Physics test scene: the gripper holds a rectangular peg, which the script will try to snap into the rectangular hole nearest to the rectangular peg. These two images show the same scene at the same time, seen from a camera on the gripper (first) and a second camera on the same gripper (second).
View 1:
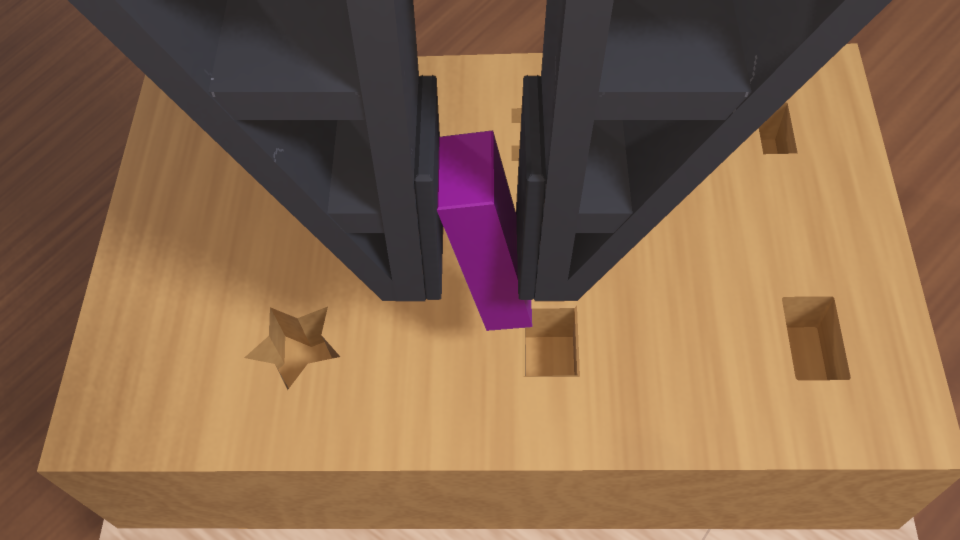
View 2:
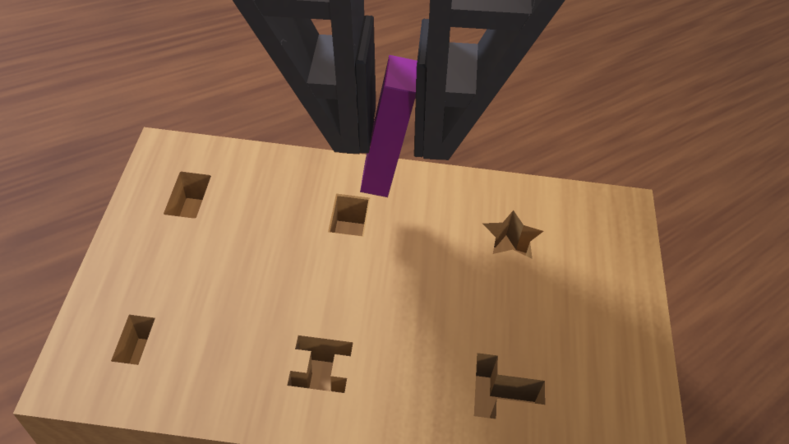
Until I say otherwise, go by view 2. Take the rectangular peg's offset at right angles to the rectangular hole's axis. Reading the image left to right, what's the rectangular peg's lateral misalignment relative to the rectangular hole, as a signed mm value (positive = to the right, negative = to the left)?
+5.5 mm
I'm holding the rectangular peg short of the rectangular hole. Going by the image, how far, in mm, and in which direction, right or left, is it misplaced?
5.5 mm, right
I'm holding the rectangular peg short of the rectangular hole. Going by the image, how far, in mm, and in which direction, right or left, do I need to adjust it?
5.5 mm, left
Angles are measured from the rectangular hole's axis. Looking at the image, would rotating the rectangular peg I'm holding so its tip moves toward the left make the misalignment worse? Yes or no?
Yes
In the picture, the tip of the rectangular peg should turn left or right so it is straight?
right
